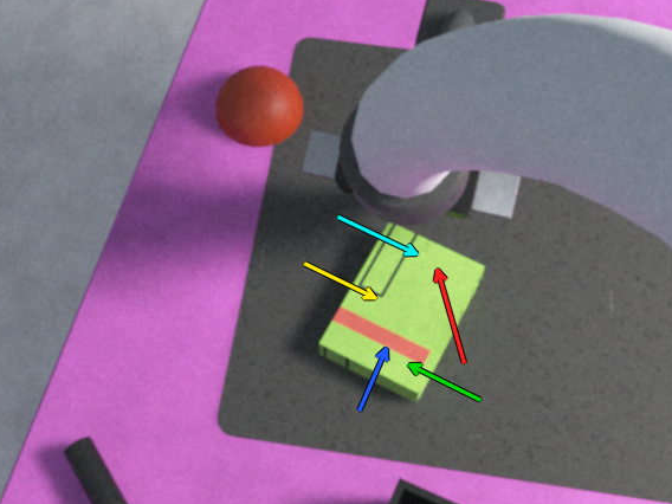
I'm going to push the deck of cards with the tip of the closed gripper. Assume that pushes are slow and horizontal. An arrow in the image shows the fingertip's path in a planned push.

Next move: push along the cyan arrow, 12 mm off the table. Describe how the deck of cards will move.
It slides, and turns clockwise by about 30° (seen from above).
